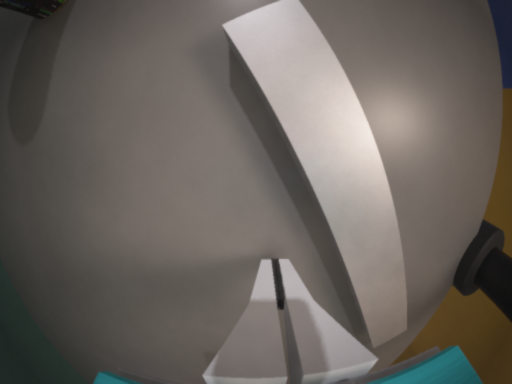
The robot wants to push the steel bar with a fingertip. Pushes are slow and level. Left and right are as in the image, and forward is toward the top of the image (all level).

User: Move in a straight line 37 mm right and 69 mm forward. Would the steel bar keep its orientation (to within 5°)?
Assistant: No

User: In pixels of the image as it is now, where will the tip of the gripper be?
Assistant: (346, 152)

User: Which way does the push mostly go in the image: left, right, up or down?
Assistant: up
